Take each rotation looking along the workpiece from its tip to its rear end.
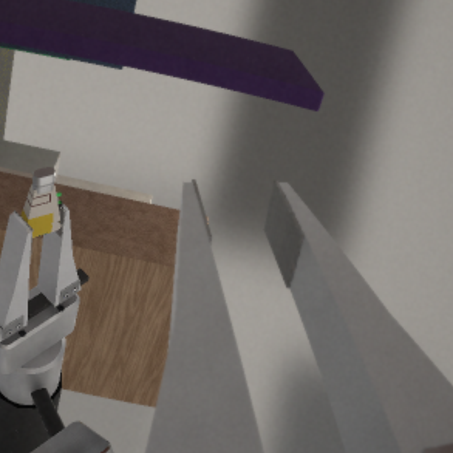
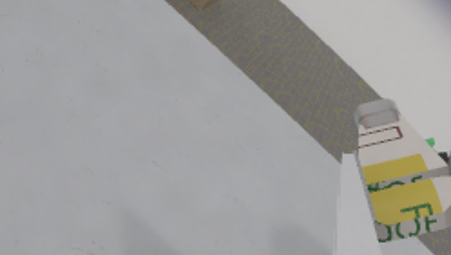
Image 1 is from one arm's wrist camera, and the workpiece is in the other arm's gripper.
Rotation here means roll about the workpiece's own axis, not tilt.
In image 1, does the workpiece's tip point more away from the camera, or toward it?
toward
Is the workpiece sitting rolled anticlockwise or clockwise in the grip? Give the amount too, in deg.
16° clockwise
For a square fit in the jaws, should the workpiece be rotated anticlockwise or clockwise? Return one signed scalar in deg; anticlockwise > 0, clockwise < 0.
16
